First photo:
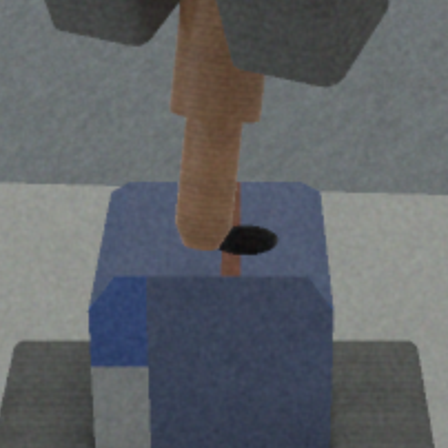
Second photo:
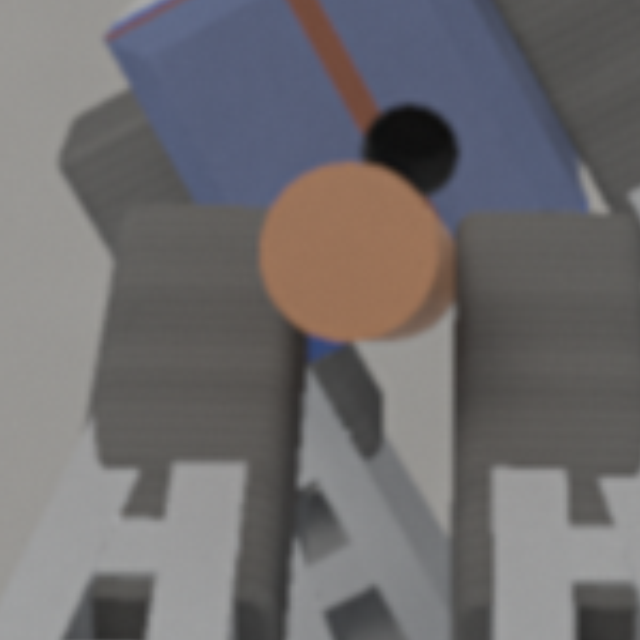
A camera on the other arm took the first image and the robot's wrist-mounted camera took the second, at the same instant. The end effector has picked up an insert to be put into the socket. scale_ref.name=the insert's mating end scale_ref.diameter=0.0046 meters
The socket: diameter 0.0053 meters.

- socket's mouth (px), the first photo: [245, 240]
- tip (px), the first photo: [201, 245]
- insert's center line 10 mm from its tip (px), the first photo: [213, 125]
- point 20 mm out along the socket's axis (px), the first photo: [245, 18]
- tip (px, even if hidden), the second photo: [401, 275]
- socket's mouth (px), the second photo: [410, 151]
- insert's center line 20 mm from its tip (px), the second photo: [382, 266]
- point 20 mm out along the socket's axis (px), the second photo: [399, 229]
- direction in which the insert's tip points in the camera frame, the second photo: [0.03, 0.12, 0.99]
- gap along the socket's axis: 2.4 mm
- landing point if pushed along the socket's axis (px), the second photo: [402, 265]
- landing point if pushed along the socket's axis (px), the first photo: [201, 271]

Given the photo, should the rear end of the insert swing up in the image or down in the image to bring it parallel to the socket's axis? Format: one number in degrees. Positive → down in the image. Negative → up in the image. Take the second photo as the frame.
15

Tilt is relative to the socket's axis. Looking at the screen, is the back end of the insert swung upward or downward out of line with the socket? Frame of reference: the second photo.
upward

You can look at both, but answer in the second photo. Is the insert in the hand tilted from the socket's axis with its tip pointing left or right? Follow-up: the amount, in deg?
1 deg right

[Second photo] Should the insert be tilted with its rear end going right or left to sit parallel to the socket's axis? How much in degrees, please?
1 deg right

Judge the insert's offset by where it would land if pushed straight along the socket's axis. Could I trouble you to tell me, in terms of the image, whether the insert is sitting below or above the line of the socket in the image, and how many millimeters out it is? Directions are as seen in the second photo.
Below, 6.7 mm

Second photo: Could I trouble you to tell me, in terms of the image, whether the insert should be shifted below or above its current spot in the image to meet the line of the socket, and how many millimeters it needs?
Above, 6.7 mm

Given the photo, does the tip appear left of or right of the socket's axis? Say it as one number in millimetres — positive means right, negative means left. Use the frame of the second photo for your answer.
-0.4

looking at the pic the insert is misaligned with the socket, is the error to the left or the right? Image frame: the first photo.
to the left

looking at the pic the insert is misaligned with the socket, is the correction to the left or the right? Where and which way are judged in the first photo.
to the right

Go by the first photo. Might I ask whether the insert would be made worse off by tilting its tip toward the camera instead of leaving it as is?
Yes
